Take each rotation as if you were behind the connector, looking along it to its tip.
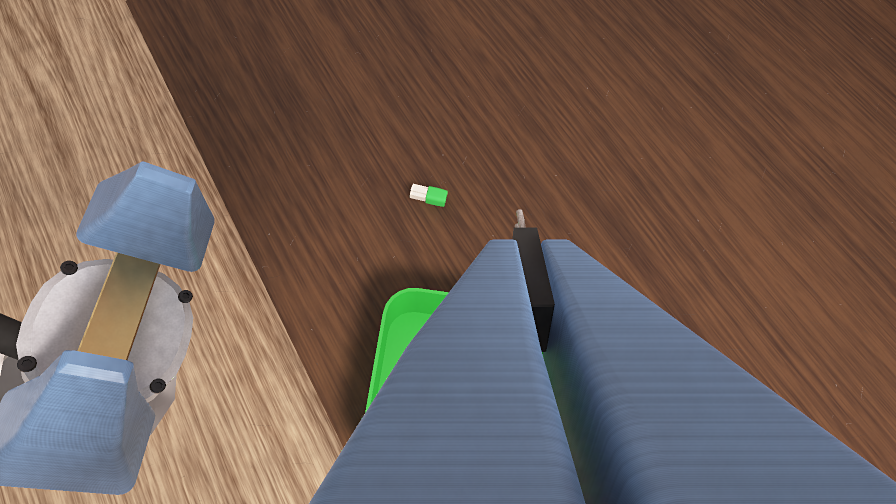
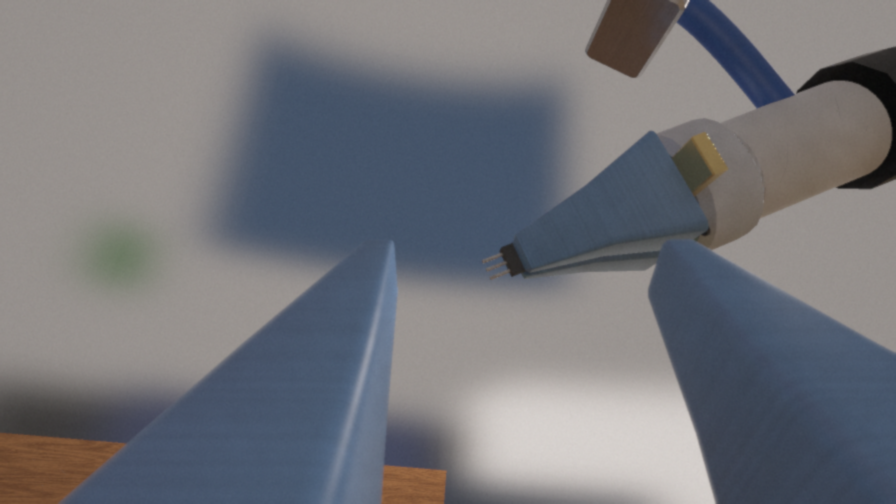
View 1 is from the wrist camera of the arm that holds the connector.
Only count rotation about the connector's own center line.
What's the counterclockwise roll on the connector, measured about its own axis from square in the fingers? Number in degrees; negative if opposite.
0.0
